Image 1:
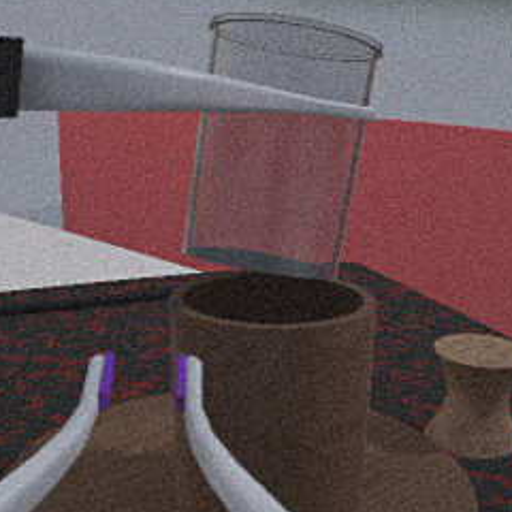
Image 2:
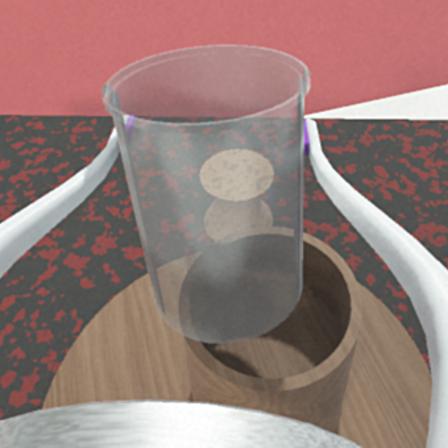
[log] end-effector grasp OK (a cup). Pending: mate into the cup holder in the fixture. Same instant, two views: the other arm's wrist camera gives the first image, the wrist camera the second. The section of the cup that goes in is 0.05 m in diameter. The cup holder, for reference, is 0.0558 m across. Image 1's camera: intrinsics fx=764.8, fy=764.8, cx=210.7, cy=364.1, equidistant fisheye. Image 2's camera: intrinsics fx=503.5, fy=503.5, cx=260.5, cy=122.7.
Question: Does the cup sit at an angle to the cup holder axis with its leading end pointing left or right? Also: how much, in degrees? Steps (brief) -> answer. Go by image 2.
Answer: Leading end at (228, 281)
50 mm back along its center line: (215, 154)
If it were straight, that would be at (222, 174)
The difference has a component of 8.3 px left
At about 3.5 px/mm, that's 8.3 / 3.5 = 2.4 mm
Its top leans asin(2.4 / 50) = 3° that way, so its leading end points right
Final answer: right, 3°
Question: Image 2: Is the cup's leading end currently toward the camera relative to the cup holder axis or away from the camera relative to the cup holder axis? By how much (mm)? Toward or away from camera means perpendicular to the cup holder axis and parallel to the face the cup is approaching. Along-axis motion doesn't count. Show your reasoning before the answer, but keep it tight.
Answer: Image 2: leading end at (228, 281), cup holder at (270, 297)
Image 1: leading end at (259, 262), cup holder at (272, 296)
Let g be the gap along the axis, d the offset away from image 2's camera, and s the offset to the right in image 2
s ≈ -14.2 mm
In image 2 it looks 4.5 mm out along the axis: 0.54 g + 0.84 d + 0.06 s = 4.5
In image 1 it looks 10.8 mm out along the axis: 0.96 g + 0.11 d - 0.25 s = 10.8
Solving: g = 7.4 mm, d = 1.6 mm
Final answer: away, 1.6 mm
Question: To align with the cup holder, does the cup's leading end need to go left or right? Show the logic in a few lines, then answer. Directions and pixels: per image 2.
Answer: Leading end at (228, 281), cup holder at (270, 297)
Gap along the axis ≈ 7.4 mm
Pushed straight in, it lands at (229, 294)
Its miss has a component of 40.8 px left
Scale that way ≈ 2.88 px/mm
Offset = 40.8 / 2.88 = 14.2 mm
Final answer: right
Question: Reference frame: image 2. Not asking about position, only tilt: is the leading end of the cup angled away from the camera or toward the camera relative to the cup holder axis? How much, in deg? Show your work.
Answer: If it were straight, the cup would be seen about 35° from end-on
It's seen about 46° from end-on
Its top leans 46 - 35 = 11° away from the camera, so its leading end points toward the camera
Final answer: toward, 11°
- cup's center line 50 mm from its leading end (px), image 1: (284, 108)
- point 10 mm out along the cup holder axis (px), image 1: (273, 264)
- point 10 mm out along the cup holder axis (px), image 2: (270, 279)
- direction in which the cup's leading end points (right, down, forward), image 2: [0.05, 0.89, 0.46]
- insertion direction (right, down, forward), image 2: [-0.01, 0.79, 0.62]
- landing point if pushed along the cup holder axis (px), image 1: (259, 284)
